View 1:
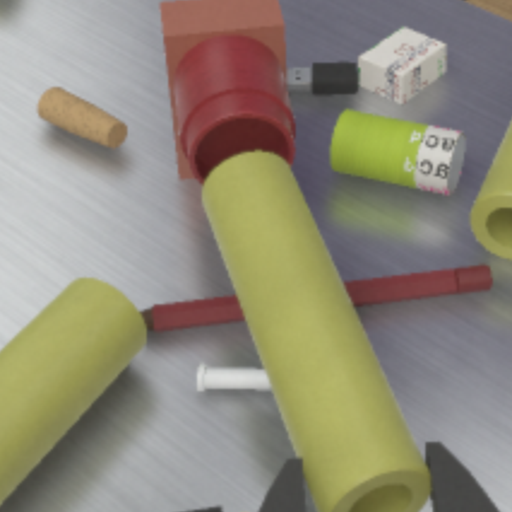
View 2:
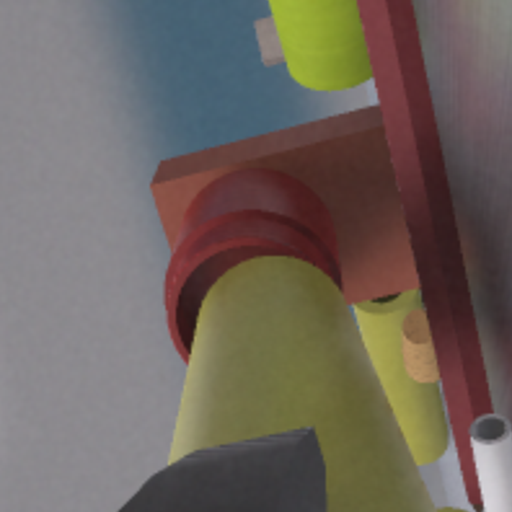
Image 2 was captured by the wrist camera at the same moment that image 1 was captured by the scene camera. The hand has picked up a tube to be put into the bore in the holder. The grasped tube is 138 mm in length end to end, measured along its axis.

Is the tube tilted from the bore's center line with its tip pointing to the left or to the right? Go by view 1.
left

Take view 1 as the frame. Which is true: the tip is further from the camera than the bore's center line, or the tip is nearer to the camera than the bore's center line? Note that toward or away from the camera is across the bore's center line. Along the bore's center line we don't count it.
further

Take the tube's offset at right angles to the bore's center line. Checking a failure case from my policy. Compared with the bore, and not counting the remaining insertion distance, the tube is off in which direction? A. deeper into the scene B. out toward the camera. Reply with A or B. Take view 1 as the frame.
A

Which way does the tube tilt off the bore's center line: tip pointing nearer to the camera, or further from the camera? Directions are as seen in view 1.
nearer

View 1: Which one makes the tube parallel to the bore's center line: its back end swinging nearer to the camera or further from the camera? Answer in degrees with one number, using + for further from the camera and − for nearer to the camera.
-5

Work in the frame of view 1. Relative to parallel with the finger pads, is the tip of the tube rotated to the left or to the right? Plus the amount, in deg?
left, 14°
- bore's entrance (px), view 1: (242,156)
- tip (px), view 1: (247,187)
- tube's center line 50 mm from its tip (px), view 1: (288,286)
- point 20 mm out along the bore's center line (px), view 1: (249,190)
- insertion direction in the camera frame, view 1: [-0.28, -0.54, 0.79]
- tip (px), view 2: (274,332)
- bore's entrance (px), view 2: (252,317)
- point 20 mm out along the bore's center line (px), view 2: (248,355)
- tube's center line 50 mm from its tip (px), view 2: (282,404)
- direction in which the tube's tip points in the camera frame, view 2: [-0.06, -0.27, 0.96]
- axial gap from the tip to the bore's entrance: 11.4 mm
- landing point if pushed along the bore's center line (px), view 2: (275,311)
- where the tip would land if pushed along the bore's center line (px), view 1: (243,168)

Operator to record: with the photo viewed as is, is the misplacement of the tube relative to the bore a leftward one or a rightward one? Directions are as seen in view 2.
Rightward
